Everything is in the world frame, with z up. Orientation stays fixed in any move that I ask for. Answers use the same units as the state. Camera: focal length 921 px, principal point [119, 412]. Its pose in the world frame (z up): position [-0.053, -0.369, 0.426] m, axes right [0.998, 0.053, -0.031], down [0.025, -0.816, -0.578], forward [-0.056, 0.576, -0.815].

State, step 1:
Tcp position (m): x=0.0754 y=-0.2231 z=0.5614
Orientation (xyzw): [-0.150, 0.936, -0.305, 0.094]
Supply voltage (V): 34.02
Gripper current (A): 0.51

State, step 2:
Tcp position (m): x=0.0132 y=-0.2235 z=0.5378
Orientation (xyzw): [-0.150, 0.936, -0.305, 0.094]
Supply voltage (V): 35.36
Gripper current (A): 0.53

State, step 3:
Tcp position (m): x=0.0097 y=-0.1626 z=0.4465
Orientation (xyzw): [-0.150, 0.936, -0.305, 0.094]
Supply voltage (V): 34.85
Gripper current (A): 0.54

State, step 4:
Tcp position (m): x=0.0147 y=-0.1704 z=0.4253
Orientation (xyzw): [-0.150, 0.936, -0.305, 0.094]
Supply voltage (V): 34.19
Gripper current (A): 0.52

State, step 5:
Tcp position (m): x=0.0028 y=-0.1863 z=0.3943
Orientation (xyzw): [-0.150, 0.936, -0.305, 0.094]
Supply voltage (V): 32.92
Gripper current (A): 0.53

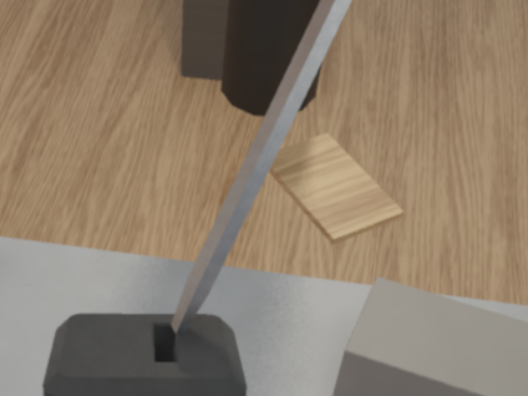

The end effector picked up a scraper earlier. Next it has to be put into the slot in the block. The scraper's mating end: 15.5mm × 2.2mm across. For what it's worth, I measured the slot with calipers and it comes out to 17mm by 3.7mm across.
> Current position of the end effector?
x=0.0028 y=-0.1863 z=0.3943
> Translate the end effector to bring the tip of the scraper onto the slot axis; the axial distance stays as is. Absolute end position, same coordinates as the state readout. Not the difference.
x=0.0010 y=-0.1875 z=0.3950
